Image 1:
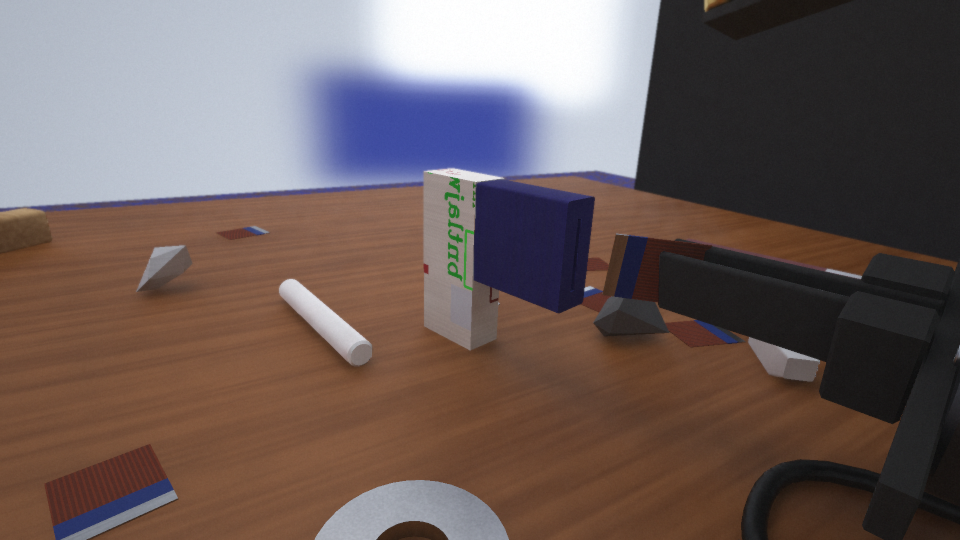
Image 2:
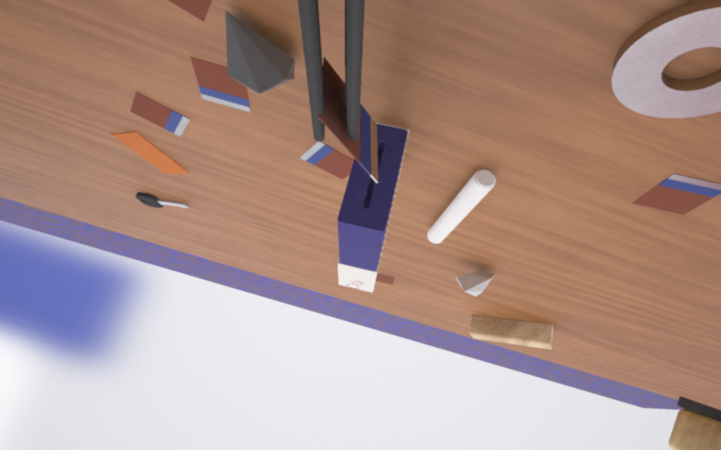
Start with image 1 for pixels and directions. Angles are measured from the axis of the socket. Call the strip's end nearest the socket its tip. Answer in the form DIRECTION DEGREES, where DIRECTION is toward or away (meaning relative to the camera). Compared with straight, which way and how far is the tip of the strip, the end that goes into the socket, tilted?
toward 34
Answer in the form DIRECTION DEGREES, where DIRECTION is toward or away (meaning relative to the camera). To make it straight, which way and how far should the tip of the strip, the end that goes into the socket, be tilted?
away 34
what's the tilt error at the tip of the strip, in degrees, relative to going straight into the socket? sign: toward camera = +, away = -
+34°
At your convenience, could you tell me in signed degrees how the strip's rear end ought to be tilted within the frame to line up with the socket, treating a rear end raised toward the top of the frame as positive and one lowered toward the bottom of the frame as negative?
-9°
